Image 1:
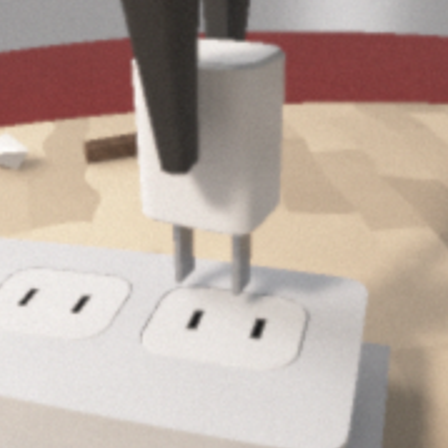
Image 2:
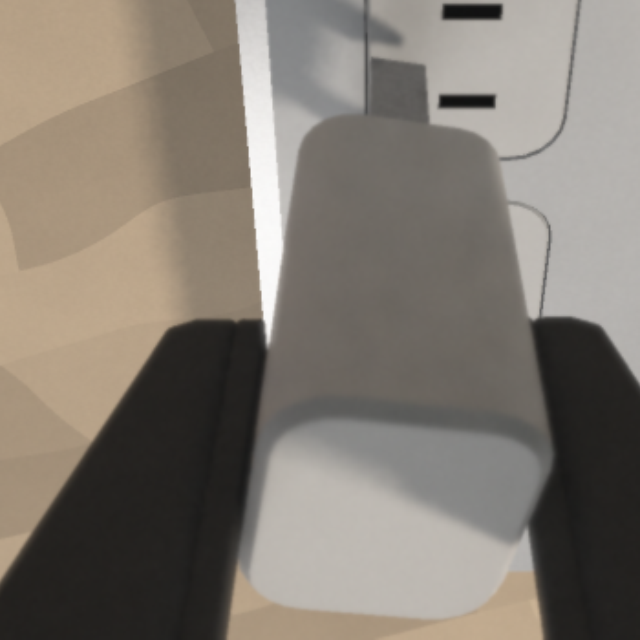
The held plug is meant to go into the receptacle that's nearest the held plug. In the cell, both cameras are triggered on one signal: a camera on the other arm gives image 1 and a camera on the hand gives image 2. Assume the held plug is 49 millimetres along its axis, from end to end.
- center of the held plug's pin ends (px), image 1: (212, 283)
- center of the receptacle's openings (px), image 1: (226, 324)
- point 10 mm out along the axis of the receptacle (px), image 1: (226, 280)
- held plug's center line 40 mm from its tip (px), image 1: (210, 95)
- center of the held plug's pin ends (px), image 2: (387, 108)
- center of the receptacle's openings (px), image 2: (469, 58)
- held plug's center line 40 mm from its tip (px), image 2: (388, 414)
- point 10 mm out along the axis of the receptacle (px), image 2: (477, 108)
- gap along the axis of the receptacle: 2.8 mm
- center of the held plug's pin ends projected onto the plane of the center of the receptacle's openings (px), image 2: (387, 94)
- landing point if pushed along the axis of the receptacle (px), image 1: (212, 294)

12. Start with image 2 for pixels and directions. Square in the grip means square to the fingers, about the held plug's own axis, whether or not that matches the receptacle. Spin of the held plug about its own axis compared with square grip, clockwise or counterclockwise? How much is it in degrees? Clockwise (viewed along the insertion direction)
clockwise, 9.8°

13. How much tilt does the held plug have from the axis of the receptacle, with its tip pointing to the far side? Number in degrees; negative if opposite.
+0.2

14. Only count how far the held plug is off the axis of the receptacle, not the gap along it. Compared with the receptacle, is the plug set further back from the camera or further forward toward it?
Further back

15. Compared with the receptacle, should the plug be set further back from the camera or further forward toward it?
Further forward

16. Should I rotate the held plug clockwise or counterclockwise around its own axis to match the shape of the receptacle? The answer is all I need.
counterclockwise

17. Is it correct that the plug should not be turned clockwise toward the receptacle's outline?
Yes

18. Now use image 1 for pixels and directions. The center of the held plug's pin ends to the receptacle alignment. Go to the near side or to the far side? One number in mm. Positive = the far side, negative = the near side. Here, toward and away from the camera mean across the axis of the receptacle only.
-10.7

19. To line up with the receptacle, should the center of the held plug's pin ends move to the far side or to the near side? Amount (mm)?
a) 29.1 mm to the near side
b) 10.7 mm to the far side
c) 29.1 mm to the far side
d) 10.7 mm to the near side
d
